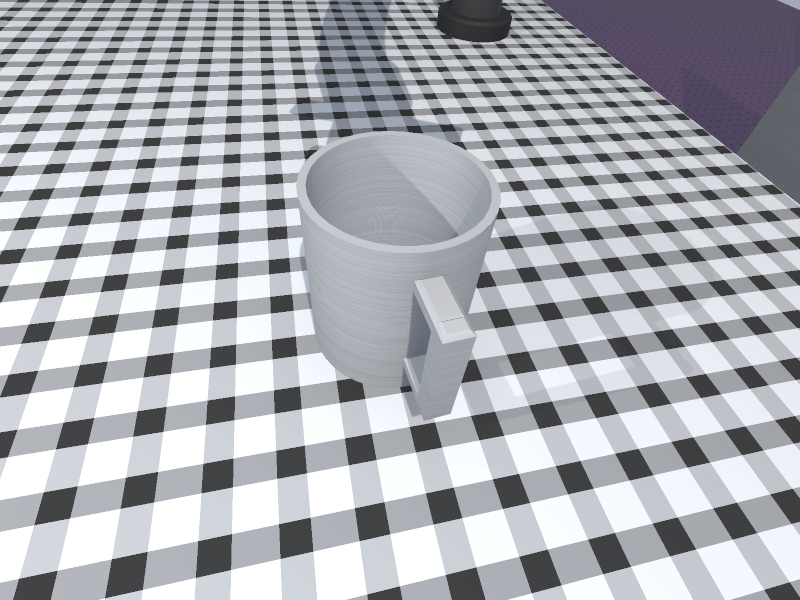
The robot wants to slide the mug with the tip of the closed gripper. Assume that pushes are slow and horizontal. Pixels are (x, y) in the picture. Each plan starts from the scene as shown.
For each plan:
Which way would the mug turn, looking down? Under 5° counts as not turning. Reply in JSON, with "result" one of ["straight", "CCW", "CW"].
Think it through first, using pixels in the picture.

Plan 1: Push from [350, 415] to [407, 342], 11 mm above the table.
Center of mass: [396, 283]
Looking along the push, its line passes 14 mm right of the center of mass.
Pushing on the right turns it counterclockwise.
Answer: {"result": "CCW"}

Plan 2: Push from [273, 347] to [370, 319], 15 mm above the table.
Center of mass: [396, 283]
The line of the push goes through the center of mass.
That leaves almost no lever to turn it.
Answer: {"result": "straight"}

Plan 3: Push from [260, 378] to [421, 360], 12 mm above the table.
Center of mass: [396, 283]
Looking along the push, its line passes 27 mm right of the center of mass.
Pushing on the right turns it counterclockwise.
Answer: {"result": "CCW"}

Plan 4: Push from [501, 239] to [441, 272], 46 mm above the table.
Center of mass: [396, 283]
Looking along the push, its line passes 13 mm left of the center of mass.
Pushing on the left turns it clockwise.
Answer: {"result": "CW"}

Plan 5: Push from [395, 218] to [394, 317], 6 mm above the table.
Center of mass: [396, 283]
Looking along the push, its line passes 1 mm left of the center of mass.
That leaves almost no lever to turn it.
Answer: {"result": "straight"}

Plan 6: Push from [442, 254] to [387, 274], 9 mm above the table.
Center of mass: [396, 283]
Looking along the push, its line passes 31 mm right of the center of mass.
Pushing on the right turns it counterclockwise.
Answer: {"result": "CCW"}
